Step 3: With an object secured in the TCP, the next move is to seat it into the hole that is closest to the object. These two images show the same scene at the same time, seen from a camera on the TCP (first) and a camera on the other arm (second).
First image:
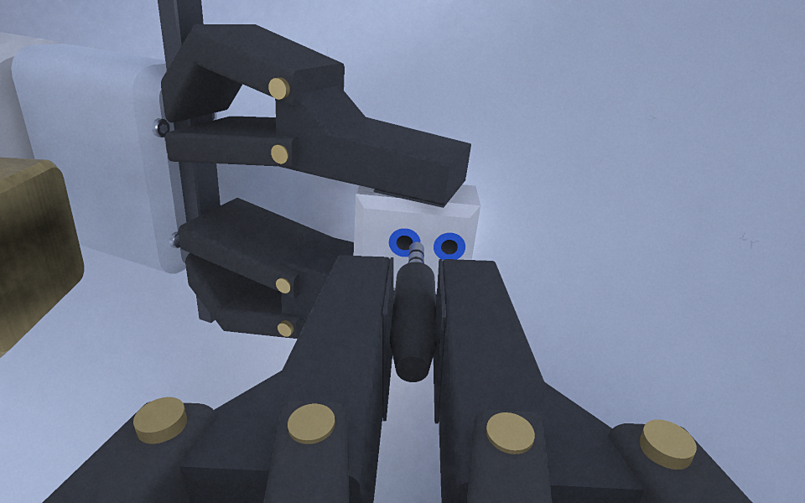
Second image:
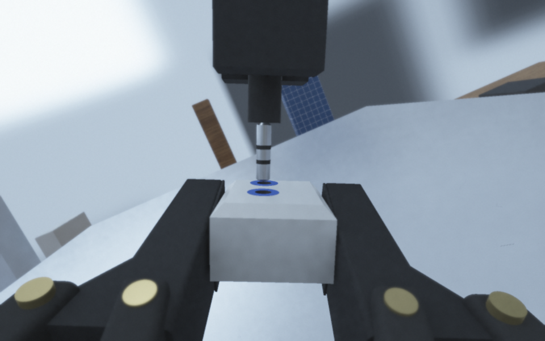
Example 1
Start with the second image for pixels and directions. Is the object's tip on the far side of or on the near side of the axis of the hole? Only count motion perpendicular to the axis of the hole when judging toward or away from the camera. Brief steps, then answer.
The second image: leading end at [262, 180], hole at [263, 192]
The first image: leading end at [416, 247], hole at [404, 242]
Let g be the gap along the axis, d the offset away from the second image's camera, and s the offset to the right in the second image
s ≈ -0.1 mm
In the second image it looks 2.9 mm out along the axis: 0.97 g + 0.23 d = 2.9
In the first image it looks 2.9 mm across the axis (right is positive): 1.0 d + 0.04 s = 2.9
Solving: g = 2.3 mm, d = 2.9 mm
Final answer: Far side
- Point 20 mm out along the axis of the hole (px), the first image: [399, 287]
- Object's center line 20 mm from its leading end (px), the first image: [415, 294]
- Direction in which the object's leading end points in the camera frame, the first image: [0.04, -0.45, 0.89]
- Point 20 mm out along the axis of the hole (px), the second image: [264, 106]
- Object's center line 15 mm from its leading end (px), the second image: [264, 118]
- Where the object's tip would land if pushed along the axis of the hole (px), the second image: [262, 189]
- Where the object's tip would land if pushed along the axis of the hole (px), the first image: [416, 243]
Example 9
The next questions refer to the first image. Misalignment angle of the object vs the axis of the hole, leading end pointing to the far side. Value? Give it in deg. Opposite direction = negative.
0
